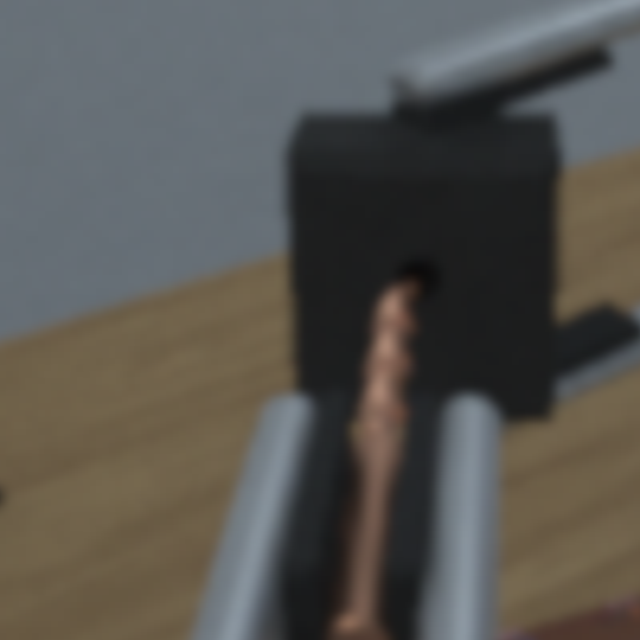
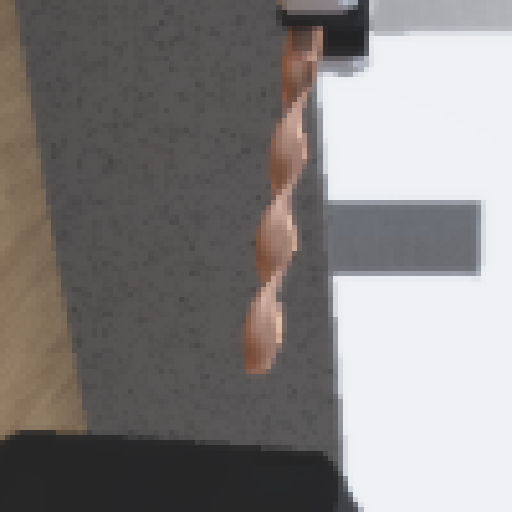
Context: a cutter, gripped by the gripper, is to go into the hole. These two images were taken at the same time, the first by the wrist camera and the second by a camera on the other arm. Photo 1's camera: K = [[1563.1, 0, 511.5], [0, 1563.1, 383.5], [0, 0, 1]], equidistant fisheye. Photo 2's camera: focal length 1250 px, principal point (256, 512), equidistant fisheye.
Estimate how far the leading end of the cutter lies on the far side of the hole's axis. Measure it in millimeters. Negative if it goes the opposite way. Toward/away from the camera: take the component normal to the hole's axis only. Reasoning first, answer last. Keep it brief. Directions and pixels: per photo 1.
Photo 1: leading end at (400, 297), hole at (420, 279)
Photo 2: leading end at (257, 370), hole at (221, 469)
Let g be the gap along the axis, d the offset away from photo 1's camera, and s the offset to the right in photo 1
s ≈ -1.9 mm
In photo 1 it looks 2.2 mm out along the axis: 0.36 g + 0.93 d + 0.01 s = 2.2
In photo 2 it looks 10.9 mm out along the axis: 0.99 g - 0.06 d + 0.16 s = 10.9
Solving: g = 11.2 mm, d = -1.9 mm
=> -1.9

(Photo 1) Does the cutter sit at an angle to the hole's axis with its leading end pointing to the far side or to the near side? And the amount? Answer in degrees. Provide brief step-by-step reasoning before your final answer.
If it were straight, the cutter would be seen about 22° from end-on
It's seen about 21° from end-on
Its tail end leans 22 - 21 = 1° to the near side, so its leading end points to the far side
=> Far side, 1°
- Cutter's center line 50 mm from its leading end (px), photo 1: (371, 525)
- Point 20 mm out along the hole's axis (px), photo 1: (410, 350)
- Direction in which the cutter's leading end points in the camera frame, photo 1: [-0.02, -0.40, 0.92]
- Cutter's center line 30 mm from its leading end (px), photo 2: (293, 116)
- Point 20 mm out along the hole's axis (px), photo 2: (243, 287)
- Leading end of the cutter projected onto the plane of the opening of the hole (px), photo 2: (245, 473)
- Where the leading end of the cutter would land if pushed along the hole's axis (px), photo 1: (406, 260)

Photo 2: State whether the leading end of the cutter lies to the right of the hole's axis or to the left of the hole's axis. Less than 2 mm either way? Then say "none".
Right
